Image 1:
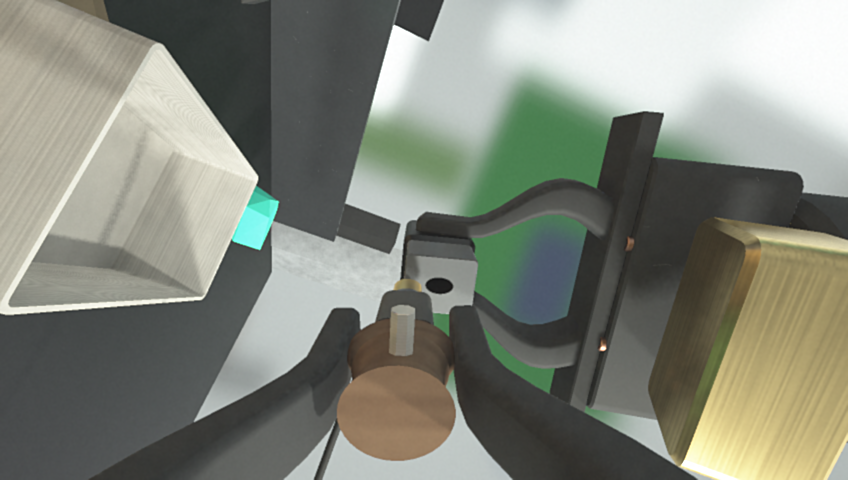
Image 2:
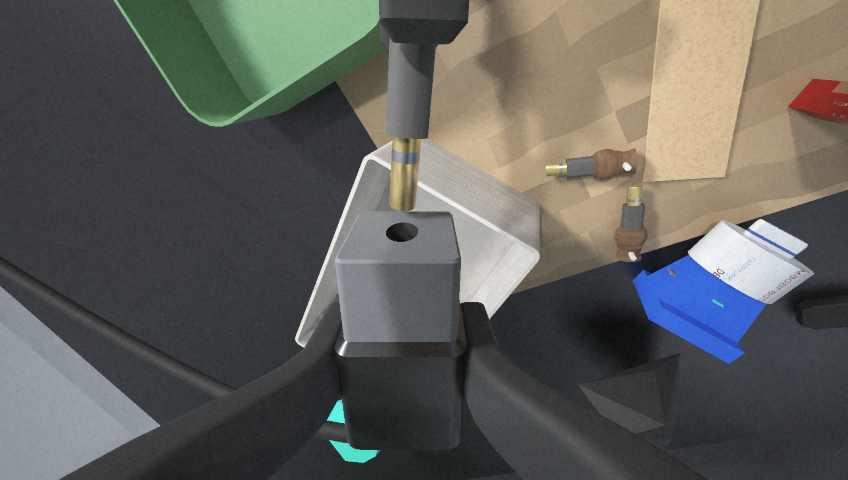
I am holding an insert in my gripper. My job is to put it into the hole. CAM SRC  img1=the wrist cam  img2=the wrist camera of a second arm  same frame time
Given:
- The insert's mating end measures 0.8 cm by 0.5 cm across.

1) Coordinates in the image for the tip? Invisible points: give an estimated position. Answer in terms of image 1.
(407, 286)
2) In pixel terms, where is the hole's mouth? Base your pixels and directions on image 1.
(439, 285)
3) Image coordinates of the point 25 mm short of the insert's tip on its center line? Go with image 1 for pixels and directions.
(404, 324)
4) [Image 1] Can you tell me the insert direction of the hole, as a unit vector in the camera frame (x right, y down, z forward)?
[-0.01, -0.26, 0.96]
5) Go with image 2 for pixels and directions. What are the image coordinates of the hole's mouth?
(402, 231)
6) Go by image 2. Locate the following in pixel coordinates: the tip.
(402, 204)
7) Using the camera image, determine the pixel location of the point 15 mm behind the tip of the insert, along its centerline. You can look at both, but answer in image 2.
(407, 121)
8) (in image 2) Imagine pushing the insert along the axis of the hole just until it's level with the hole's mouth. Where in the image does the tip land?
(402, 213)
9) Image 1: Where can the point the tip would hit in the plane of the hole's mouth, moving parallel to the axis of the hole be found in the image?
(408, 284)
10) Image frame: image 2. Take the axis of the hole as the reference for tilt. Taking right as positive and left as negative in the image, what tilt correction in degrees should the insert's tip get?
5.0°
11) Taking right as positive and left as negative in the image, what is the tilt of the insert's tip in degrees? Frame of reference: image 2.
-5.0°
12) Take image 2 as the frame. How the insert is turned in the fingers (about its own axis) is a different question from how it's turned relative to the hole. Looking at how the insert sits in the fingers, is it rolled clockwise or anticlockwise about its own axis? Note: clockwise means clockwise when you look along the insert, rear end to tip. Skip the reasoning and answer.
Clockwise
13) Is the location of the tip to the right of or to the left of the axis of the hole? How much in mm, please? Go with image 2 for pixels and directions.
0.2 mm right
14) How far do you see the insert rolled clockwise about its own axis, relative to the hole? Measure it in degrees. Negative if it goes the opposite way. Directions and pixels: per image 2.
-2.1
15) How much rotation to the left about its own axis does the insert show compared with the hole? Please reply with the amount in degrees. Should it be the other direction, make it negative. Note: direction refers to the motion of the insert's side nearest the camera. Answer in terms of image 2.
-2.1
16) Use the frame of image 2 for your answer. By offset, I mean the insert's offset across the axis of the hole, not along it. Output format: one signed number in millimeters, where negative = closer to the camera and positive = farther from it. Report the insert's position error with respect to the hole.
9.1
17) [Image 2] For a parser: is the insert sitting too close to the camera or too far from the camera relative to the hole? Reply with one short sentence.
It is too far from the camera.
